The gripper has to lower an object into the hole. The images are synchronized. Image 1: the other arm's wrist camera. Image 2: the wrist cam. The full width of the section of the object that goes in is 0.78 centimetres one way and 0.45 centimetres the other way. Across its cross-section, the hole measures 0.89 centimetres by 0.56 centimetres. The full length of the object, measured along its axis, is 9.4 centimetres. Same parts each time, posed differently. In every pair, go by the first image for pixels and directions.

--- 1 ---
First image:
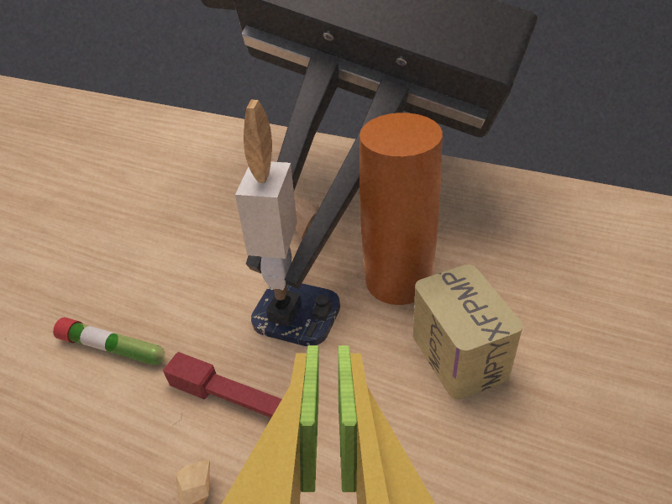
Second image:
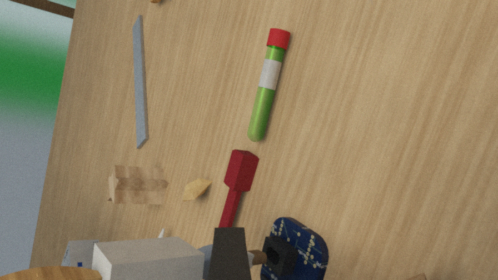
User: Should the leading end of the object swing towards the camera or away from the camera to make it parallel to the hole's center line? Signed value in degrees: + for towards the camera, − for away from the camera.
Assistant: 0

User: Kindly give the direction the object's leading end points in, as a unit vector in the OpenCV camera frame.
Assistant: [0.04, 0.72, 0.69]

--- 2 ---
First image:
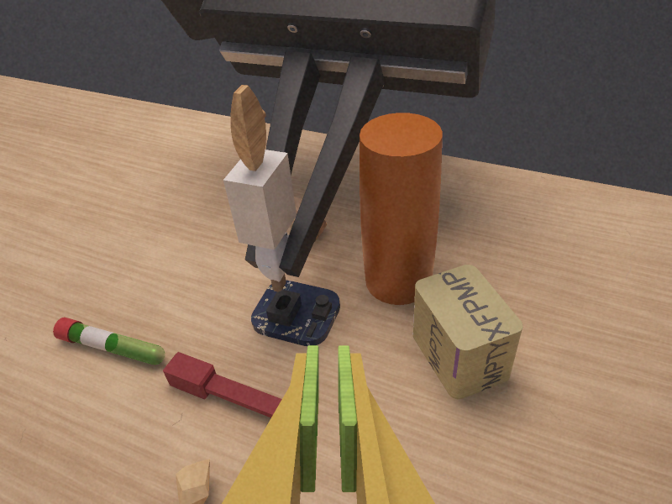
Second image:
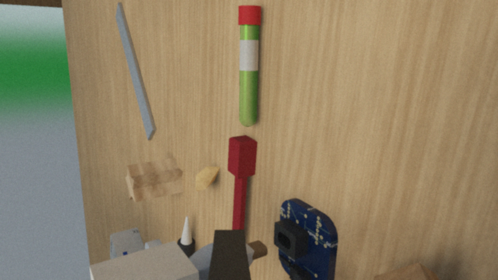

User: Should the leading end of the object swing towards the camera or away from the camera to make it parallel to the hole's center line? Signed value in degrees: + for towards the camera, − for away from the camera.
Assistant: 0

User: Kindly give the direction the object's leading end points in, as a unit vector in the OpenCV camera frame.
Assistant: [0.07, 0.72, 0.68]

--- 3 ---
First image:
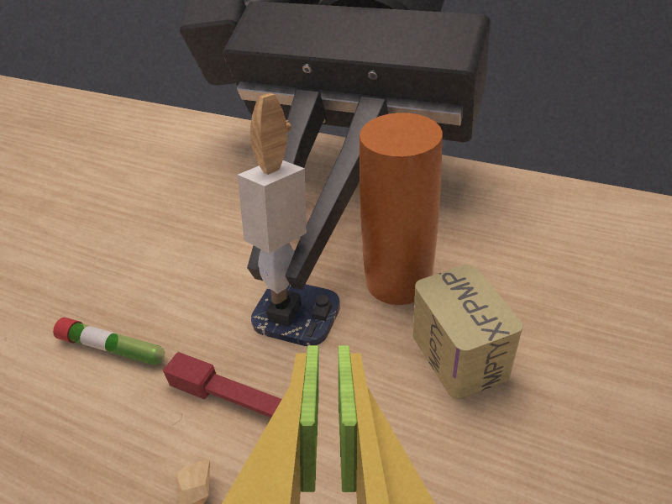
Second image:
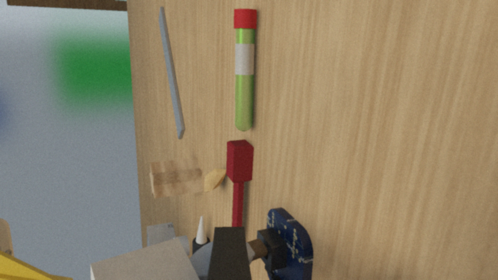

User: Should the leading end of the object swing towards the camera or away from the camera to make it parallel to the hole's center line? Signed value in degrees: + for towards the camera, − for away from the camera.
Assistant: -10

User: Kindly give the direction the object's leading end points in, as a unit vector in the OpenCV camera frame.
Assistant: [0.00, 0.84, 0.54]
